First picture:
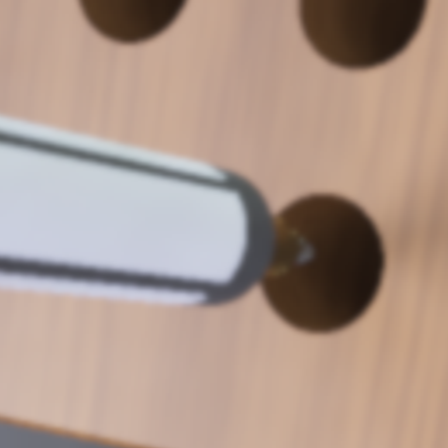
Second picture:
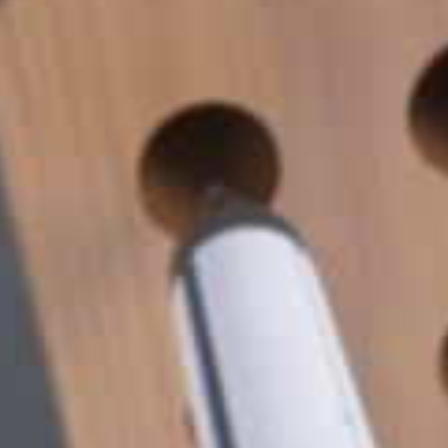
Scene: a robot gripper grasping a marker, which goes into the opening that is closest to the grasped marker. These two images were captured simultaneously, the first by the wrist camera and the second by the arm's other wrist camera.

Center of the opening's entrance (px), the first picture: [320, 263]
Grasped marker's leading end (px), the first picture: [307, 252]
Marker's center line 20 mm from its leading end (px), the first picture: [205, 236]
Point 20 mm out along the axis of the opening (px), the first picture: [221, 248]
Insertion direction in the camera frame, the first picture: [0.42, -0.02, 0.91]
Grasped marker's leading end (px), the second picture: [216, 191]
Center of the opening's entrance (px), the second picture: [208, 174]
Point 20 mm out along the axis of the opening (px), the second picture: [230, 258]
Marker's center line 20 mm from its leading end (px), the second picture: [239, 278]
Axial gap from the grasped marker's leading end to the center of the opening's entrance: 2.5 mm
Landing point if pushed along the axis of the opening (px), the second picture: [214, 181]
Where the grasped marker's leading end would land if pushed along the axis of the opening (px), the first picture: [318, 254]
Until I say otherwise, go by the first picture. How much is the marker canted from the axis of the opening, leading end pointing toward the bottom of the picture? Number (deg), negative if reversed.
0
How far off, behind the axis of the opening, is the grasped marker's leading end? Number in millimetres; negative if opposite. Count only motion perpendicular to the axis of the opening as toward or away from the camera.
0.4
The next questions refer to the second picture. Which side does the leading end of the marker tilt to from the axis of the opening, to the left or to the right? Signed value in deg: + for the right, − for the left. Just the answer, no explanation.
0
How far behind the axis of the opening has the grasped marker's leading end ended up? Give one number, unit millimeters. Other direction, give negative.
0.8
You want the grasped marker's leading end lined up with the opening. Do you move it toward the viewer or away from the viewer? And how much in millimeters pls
0.8 mm toward
